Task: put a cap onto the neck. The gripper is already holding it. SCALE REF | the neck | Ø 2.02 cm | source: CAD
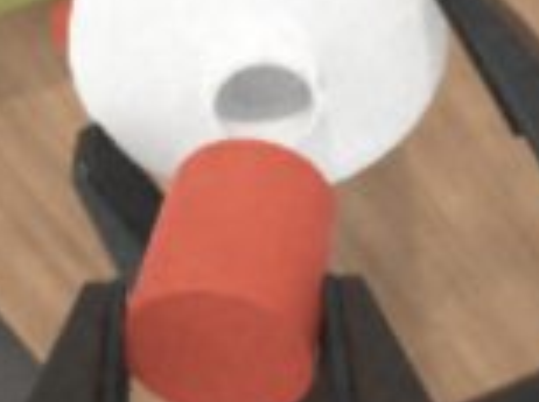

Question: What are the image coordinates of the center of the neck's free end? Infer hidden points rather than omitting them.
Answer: [263, 105]

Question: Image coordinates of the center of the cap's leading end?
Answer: [252, 203]

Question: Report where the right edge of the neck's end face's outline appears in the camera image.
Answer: [322, 101]

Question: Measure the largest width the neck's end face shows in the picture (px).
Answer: 118 px

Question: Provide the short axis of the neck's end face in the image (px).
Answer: 95 px

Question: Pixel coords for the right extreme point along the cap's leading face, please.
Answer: [336, 208]

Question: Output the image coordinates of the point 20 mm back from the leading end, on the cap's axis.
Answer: [230, 296]

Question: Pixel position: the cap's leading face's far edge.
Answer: [257, 264]

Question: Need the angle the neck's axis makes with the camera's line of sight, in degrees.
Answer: 36 deg

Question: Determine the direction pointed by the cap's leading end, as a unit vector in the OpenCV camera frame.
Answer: [0.15, -0.51, 0.85]

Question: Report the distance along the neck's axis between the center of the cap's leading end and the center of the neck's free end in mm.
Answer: 18.6 mm

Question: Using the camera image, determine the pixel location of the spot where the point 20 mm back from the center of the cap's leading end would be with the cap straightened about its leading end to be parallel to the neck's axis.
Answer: [258, 297]

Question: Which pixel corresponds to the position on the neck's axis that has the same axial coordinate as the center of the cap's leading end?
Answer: [269, 177]

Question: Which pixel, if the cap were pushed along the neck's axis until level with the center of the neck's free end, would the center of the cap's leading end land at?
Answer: [248, 130]

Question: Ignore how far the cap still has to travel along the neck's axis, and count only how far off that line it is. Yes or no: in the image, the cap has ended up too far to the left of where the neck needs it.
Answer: Yes

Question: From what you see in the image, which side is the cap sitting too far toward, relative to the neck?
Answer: The left

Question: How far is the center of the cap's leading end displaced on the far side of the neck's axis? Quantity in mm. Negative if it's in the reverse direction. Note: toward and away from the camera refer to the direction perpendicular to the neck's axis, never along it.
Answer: +4.9

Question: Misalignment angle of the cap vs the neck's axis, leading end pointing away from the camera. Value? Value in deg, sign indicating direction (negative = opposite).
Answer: +1

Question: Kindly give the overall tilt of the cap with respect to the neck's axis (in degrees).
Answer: 11 deg
